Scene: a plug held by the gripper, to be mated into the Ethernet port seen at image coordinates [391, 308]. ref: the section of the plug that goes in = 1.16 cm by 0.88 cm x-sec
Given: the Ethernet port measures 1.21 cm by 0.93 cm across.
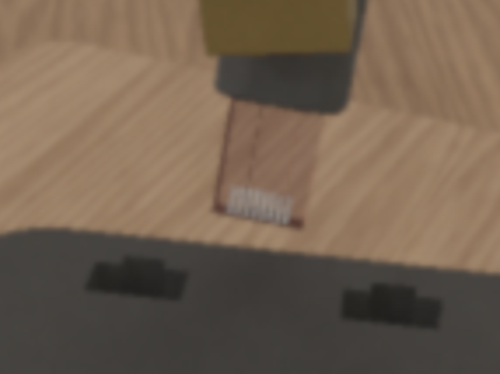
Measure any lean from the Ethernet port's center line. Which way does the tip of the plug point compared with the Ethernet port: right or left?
Left
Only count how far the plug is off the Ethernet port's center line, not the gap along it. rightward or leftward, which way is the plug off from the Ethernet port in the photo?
leftward
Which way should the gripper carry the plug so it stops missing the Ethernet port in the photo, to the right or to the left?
It should carry it to the right.
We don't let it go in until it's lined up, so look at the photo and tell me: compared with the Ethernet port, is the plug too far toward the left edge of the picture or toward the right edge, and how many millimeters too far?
Toward the left edge, 17 mm
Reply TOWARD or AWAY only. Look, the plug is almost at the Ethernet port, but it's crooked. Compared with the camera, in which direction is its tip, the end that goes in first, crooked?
TOWARD
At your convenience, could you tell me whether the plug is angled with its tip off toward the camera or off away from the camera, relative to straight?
Toward
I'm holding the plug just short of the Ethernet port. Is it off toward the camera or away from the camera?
It's off away from the camera.
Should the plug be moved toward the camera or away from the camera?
toward the camera
